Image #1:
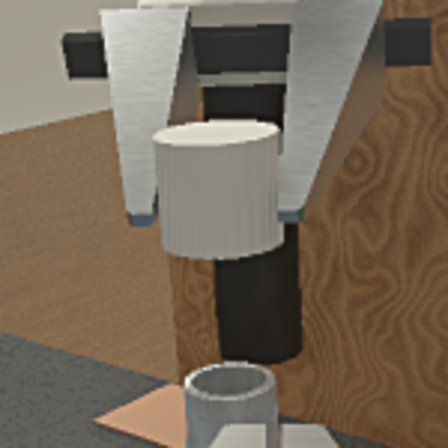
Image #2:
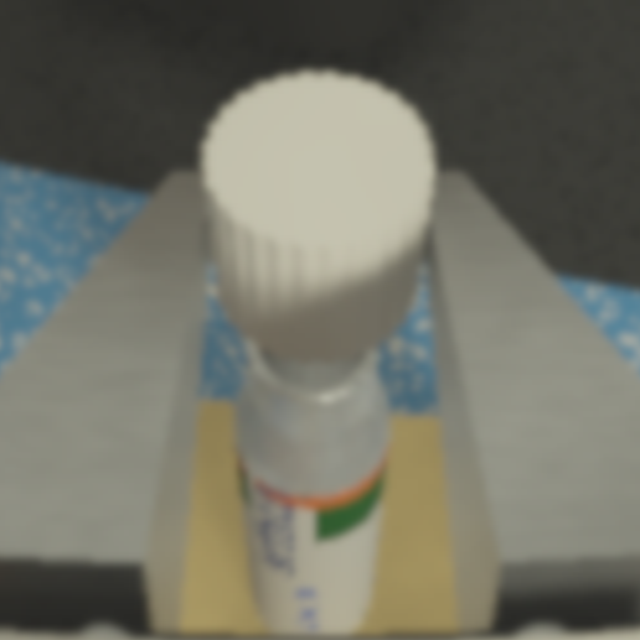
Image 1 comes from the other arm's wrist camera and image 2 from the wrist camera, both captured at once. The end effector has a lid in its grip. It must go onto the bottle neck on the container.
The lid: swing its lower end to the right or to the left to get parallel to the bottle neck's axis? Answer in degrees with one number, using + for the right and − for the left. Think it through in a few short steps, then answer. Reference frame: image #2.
Lower end at (317, 277)
20 mm back along its center line: (317, 183)
If it were straight, that would be at (317, 183)
The difference has a component of 0.0 px to the right
At about 7.97 px/mm, that's 0.0 / 7.97 = 0.0 mm
Its rear end leans asin(0.0 / 20) = 0° that way
Answer: 0
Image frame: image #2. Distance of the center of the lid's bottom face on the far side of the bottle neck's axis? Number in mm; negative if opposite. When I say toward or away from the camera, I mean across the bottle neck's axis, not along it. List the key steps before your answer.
Image #2: lower end at (317, 277), bottle neck at (312, 341)
Image #1: lower end at (223, 241), bottle neck at (229, 379)
Let g be the gap along the axis, d the offset away from image #2's camera, and s the offset to the right in image #2
s ≈ 0.6 mm
In image #2 it looks 8.9 mm out along the axis: 0.54 g + 0.84 d = 8.9
In image #1 it looks 32.0 mm out along the axis: 0.92 g - 0.38 d + 0.06 s = 32.0
Solving: g = 30.9 mm, d = -9.3 mm
Answer: -9.3
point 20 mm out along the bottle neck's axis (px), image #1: (223, 298)
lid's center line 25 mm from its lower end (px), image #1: (215, 133)
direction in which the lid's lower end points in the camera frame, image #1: [0.05, 0.93, 0.36]
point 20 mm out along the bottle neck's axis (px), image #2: (312, 269)
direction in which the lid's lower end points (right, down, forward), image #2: [0.00, 0.70, 0.71]
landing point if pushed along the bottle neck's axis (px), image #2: (316, 390)
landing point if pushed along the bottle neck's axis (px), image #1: (231, 364)
